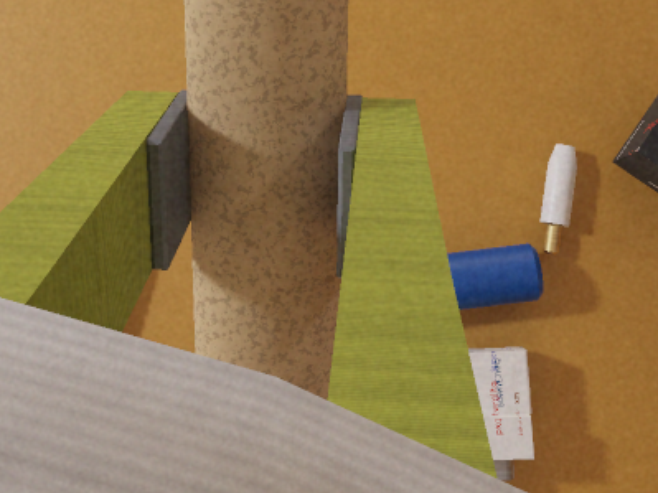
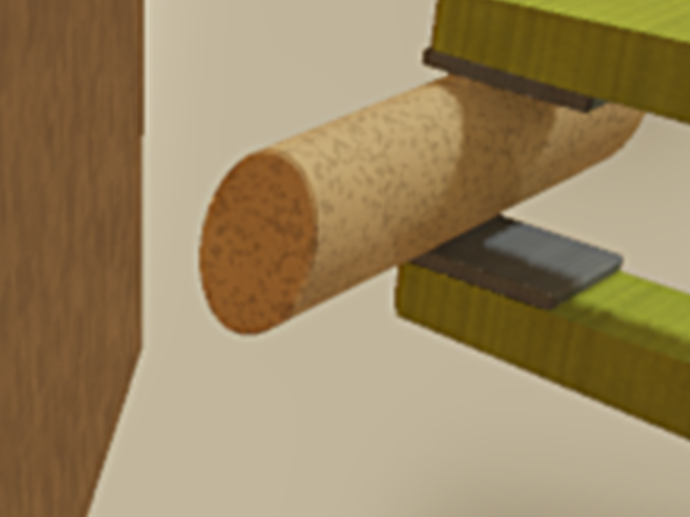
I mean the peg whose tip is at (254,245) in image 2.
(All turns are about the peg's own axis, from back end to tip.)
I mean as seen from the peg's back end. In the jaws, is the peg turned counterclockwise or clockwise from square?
Counterclockwise
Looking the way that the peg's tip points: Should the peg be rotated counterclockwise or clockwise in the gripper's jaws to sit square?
Clockwise
